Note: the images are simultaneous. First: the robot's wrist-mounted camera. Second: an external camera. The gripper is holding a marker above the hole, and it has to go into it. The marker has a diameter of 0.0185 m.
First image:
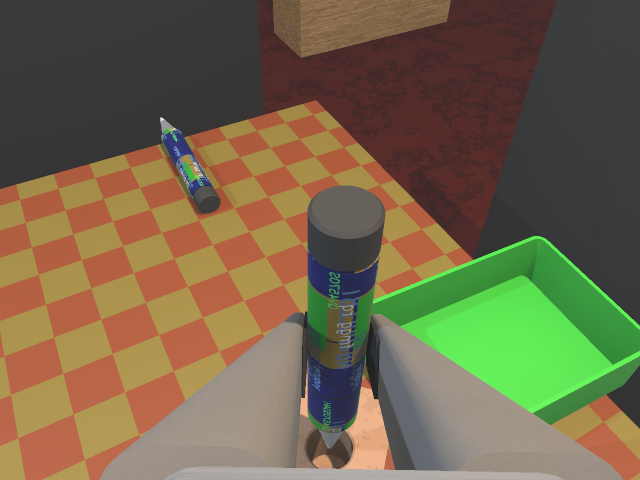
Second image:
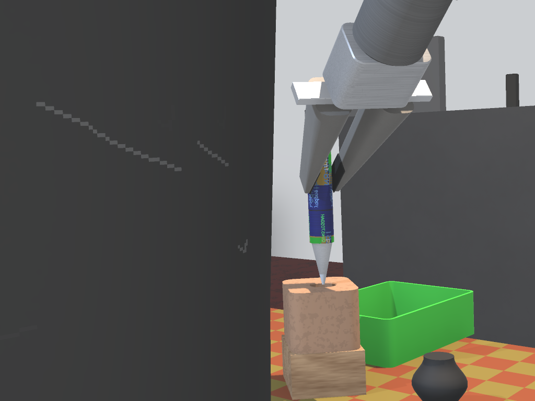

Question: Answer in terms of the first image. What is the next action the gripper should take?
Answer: It's lined up and straight, so guide it straight in.
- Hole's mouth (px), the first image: (329, 446)
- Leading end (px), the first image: (329, 446)
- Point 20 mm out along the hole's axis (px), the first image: (331, 424)
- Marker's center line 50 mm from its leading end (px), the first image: (334, 385)
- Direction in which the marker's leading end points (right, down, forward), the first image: [-0.02, 0.70, 0.72]
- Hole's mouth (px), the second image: (323, 284)
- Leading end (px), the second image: (323, 284)
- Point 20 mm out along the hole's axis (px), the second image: (322, 258)
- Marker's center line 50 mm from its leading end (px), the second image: (321, 219)
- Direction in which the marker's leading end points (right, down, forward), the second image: [0.04, 1.00, 0.08]
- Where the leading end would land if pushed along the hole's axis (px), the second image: (323, 284)
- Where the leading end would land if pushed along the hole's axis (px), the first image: (329, 446)
